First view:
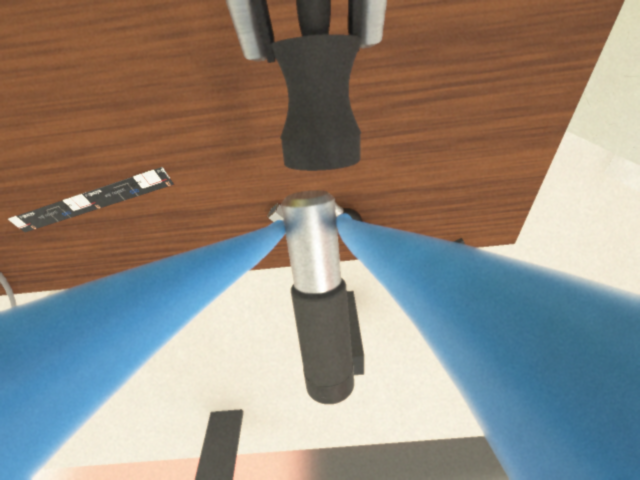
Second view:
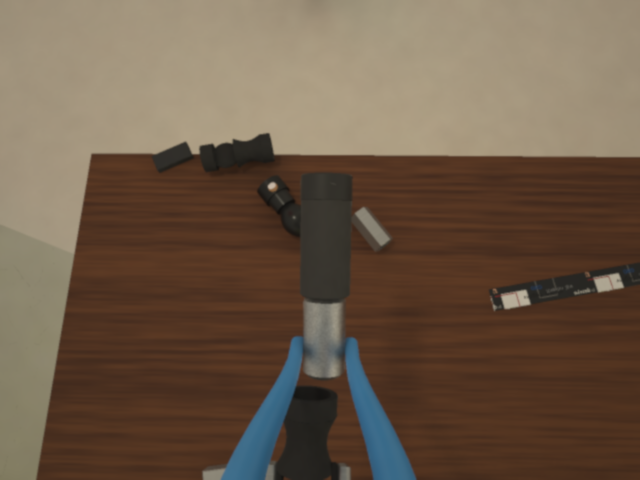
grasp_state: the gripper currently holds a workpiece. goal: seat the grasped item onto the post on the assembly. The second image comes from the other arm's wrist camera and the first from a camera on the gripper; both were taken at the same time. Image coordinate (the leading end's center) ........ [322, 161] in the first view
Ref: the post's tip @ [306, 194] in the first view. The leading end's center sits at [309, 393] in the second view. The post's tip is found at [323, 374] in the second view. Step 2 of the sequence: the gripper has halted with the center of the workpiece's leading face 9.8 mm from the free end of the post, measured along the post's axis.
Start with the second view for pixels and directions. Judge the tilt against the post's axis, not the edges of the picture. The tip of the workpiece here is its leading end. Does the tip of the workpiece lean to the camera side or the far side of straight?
It leans to the far side, by 6.4°.

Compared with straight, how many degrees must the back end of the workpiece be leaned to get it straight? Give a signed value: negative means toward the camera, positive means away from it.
+6.4°

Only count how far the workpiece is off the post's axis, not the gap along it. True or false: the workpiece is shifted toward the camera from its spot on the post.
False

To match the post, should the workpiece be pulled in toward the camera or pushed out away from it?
Pulled in

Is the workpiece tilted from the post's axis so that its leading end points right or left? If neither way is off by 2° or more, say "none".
right

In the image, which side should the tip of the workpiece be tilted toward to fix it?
Left
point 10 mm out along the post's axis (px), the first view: [303, 164]
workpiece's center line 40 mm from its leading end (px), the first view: [313, 7]
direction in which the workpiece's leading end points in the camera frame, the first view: [0.06, 0.88, 0.48]
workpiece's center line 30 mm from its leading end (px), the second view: [305, 462]
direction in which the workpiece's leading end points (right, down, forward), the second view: [0.06, -1.00, 0.04]
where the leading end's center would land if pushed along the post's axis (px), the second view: [309, 371]
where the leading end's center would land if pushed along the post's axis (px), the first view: [325, 191]

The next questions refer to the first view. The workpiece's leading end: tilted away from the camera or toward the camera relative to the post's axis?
away
